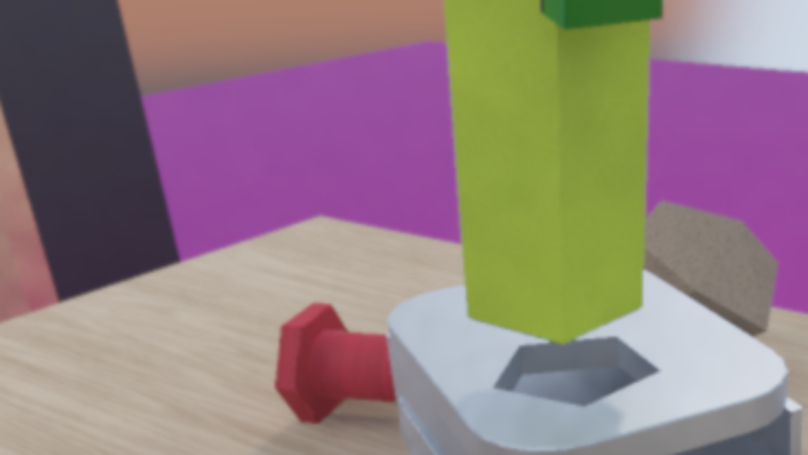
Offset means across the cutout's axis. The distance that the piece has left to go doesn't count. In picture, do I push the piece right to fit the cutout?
Yes

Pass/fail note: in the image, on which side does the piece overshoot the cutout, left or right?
Left

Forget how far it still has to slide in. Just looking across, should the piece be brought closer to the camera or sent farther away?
farther away

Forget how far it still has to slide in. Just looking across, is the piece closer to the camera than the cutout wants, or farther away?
closer

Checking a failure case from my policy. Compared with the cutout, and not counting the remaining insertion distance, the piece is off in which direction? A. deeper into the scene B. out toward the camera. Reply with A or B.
B

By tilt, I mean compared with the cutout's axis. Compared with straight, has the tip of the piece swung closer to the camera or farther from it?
farther

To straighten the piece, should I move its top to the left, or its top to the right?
Top to the left
